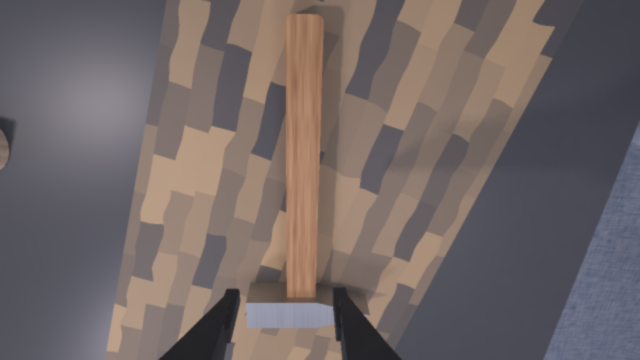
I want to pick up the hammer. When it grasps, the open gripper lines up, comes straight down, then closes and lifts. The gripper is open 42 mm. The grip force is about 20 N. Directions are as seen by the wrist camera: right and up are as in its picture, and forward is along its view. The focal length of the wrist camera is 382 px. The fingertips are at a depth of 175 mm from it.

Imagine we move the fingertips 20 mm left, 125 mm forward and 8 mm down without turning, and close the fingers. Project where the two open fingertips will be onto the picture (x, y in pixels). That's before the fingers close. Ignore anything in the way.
[248, 257] and [302, 256]

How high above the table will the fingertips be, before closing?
10 mm

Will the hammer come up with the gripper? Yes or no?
No

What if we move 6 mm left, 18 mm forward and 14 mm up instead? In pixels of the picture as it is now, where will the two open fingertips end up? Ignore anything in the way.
[236, 256] and [319, 256]

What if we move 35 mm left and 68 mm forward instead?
[206, 262] and [273, 262]

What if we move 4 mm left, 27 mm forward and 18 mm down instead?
[242, 313] and [322, 312]

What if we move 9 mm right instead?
[260, 295] and [352, 293]

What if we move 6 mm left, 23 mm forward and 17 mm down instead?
[237, 314] and [319, 312]

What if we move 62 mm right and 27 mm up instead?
[375, 235] and [466, 234]

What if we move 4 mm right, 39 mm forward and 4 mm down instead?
[262, 282] and [337, 281]

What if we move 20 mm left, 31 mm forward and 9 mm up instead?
[214, 260] and [293, 259]
